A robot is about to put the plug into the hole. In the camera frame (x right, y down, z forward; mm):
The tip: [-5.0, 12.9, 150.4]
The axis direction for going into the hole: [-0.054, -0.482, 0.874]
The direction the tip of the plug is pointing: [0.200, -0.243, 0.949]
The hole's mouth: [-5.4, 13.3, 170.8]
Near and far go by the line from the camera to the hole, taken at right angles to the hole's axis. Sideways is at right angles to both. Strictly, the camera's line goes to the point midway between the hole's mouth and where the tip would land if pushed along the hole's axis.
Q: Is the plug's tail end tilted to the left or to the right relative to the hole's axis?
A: Left

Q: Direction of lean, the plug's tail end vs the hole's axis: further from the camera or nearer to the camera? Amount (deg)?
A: Nearer, 15 deg

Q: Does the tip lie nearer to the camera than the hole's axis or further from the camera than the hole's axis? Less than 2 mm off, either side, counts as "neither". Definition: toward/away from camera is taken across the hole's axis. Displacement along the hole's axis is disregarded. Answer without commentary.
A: Nearer
